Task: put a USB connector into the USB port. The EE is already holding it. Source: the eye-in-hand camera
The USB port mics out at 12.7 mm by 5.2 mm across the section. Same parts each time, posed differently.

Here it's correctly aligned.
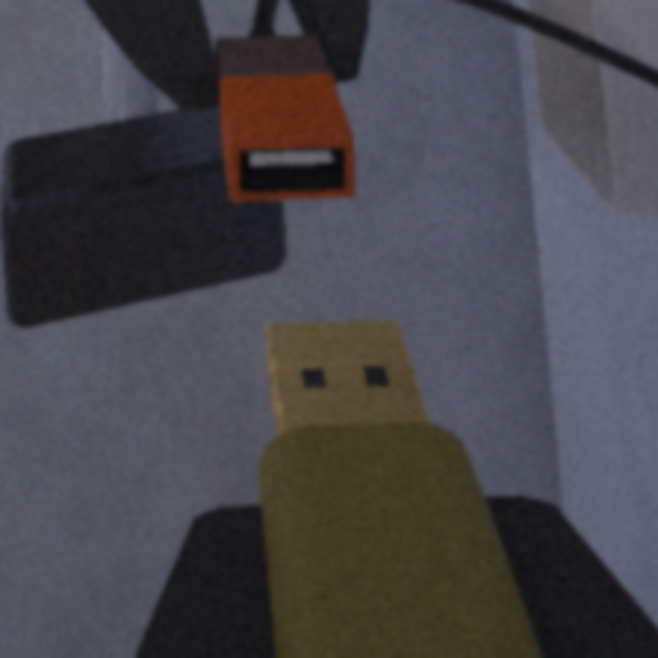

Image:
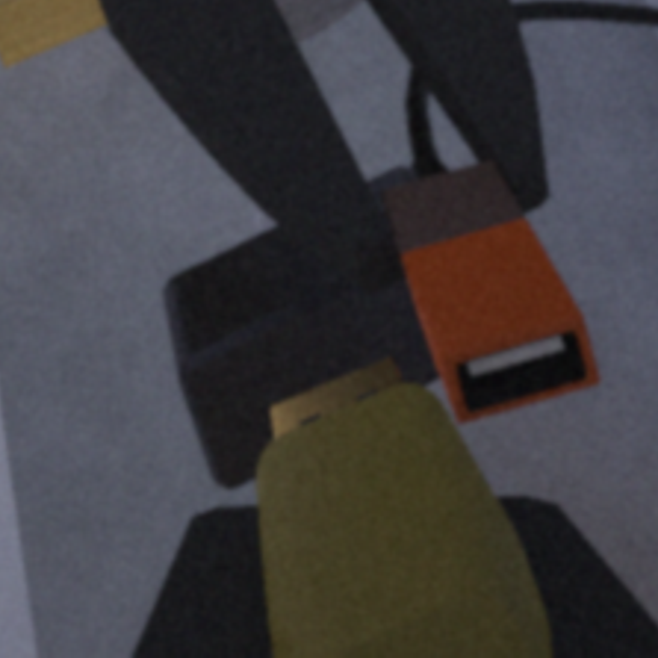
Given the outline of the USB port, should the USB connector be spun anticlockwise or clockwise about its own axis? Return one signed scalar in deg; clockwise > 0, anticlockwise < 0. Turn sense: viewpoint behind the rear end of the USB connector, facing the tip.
3
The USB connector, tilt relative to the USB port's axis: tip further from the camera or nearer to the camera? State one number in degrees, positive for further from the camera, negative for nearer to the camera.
24
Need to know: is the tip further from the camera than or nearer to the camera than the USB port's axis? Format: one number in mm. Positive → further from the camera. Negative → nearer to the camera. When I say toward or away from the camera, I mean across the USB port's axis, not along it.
-9.5
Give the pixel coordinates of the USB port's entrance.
(521, 371)
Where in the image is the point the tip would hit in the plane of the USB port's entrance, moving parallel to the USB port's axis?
(324, 340)

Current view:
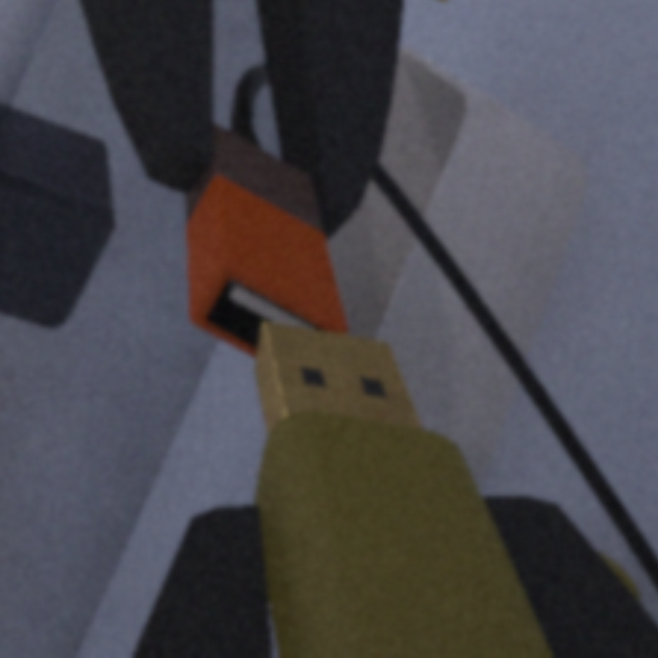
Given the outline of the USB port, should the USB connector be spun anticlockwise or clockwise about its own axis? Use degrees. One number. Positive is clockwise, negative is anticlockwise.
17
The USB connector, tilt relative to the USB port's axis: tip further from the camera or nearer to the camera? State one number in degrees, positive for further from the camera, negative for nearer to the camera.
4
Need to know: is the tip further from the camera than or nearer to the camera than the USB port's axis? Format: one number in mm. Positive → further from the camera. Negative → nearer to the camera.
-5.4
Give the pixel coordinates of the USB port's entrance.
(269, 328)
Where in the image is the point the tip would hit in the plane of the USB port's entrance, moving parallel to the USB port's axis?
(303, 268)

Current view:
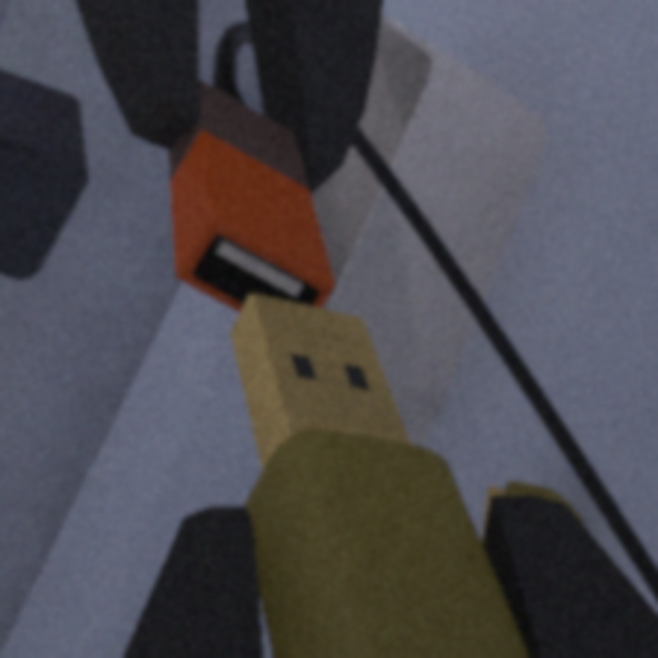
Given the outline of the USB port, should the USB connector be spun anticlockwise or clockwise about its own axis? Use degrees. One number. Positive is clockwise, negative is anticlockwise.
7
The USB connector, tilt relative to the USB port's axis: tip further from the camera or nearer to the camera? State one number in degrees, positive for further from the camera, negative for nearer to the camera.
-11
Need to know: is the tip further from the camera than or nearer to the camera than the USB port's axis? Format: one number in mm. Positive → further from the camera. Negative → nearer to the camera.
-4.0
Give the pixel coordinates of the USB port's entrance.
(256, 283)
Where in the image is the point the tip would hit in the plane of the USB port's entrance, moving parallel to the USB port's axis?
(278, 239)

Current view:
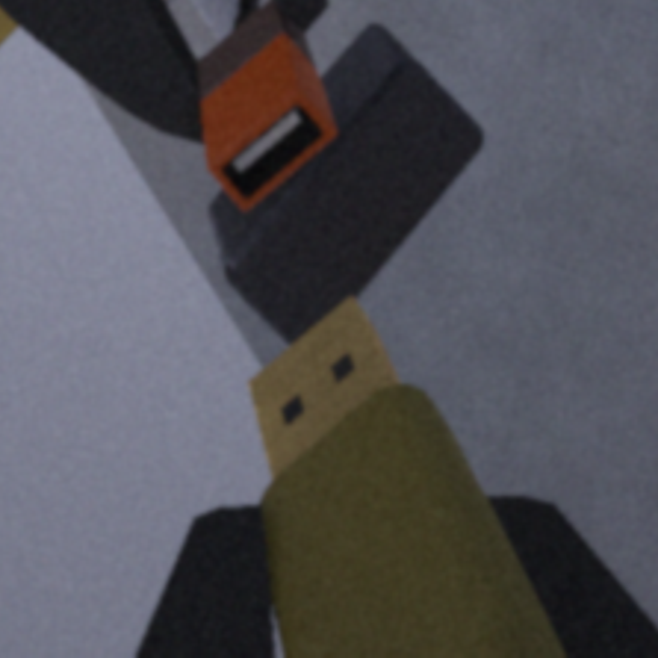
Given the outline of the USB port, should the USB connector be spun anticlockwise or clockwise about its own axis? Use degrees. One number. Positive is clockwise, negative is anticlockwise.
-7
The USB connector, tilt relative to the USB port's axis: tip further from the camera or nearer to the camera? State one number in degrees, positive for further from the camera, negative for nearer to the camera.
4
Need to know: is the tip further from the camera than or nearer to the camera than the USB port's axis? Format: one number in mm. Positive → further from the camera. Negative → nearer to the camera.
1.7
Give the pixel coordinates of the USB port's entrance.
(272, 151)
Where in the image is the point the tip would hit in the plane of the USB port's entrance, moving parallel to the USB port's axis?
(274, 165)

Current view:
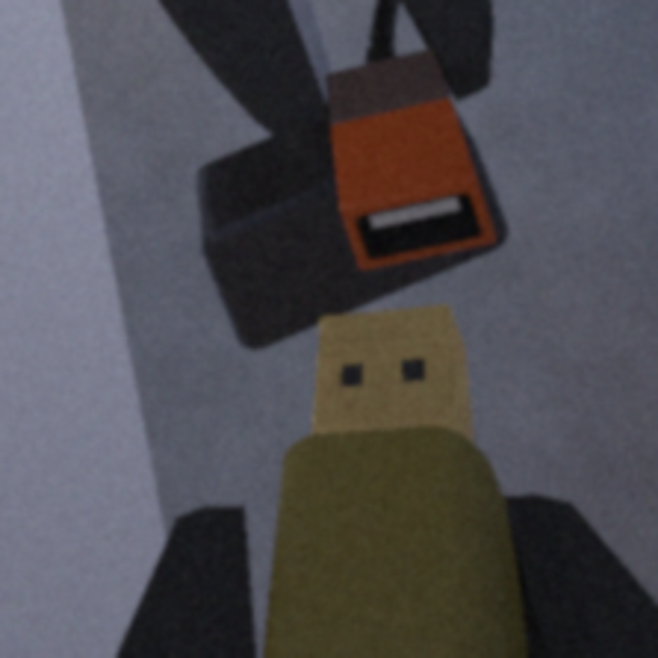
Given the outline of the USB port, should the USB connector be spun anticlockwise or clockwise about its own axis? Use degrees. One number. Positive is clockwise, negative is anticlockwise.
3
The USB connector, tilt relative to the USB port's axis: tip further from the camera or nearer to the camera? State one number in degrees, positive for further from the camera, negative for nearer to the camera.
-3
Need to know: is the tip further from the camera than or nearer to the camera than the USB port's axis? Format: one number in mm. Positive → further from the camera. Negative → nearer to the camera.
-3.1
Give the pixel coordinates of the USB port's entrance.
(418, 226)
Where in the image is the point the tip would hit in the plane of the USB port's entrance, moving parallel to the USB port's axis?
(371, 203)

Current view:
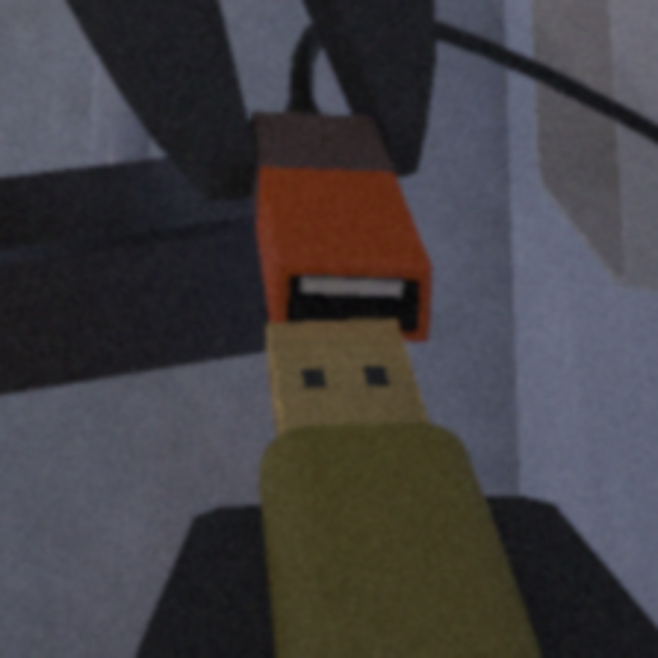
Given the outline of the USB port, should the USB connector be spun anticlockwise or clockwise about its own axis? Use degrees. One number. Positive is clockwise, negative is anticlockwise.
4
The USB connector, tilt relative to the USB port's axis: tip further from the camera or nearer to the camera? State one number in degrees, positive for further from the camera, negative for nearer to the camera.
0
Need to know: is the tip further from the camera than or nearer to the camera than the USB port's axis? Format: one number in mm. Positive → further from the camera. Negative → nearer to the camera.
0.3
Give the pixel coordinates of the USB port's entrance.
(353, 303)
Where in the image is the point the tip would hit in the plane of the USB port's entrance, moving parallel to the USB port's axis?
(325, 314)

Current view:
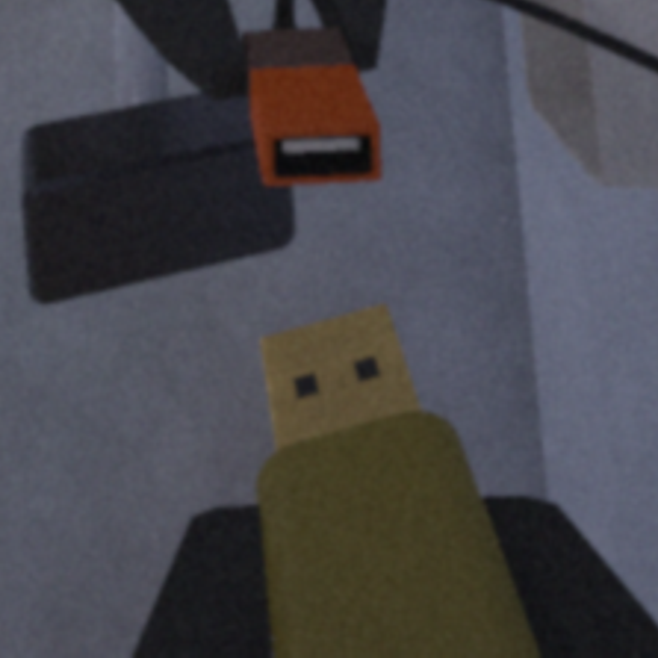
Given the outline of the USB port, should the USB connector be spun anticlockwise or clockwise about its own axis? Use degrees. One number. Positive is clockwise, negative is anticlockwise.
13
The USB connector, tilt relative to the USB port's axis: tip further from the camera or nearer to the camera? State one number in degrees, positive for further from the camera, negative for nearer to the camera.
0
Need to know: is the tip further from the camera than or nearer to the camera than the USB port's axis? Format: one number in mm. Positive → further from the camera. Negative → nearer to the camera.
-5.0
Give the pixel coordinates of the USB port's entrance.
(322, 156)
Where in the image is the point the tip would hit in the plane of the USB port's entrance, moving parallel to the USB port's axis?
(277, 129)
